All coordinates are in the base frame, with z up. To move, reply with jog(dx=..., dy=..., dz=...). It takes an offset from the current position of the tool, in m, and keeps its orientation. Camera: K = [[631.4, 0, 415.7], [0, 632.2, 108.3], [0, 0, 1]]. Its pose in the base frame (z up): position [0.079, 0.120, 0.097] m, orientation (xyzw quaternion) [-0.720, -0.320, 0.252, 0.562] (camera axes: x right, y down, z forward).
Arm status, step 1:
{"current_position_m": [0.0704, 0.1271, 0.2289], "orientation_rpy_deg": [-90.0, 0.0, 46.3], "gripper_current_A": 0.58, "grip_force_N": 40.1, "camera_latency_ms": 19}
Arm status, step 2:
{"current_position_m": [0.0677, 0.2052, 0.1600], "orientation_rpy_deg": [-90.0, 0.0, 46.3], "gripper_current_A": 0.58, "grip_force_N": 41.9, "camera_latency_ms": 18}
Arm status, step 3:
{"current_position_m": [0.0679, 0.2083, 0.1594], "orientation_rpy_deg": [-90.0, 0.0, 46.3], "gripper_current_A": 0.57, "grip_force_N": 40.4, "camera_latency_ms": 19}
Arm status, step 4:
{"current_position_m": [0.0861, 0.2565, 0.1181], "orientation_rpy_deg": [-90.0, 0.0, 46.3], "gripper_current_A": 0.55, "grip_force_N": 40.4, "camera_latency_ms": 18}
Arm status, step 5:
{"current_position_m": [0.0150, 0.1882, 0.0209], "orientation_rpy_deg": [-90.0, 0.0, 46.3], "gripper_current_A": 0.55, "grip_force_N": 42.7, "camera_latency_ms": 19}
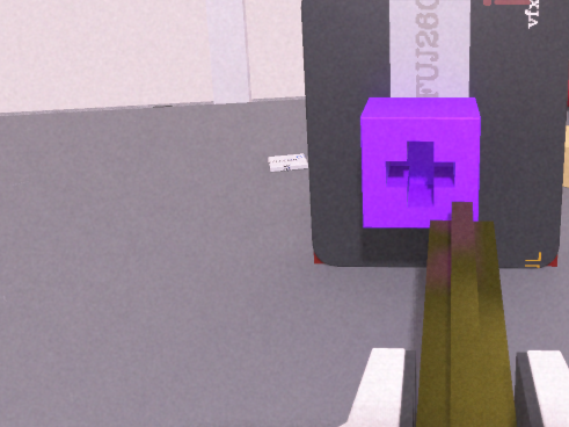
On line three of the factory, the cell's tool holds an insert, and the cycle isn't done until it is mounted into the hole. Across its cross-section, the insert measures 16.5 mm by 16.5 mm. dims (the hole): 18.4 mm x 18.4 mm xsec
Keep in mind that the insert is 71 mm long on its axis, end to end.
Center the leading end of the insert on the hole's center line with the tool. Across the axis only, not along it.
jog(dx=-0.0075, dy=-0.0079, dz=0.0134)
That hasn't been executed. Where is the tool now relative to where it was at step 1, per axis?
[-0.0554, 0.0611, -0.2080]
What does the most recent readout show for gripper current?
0.55 A
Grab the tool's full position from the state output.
[0.0150, 0.1882, 0.0209]
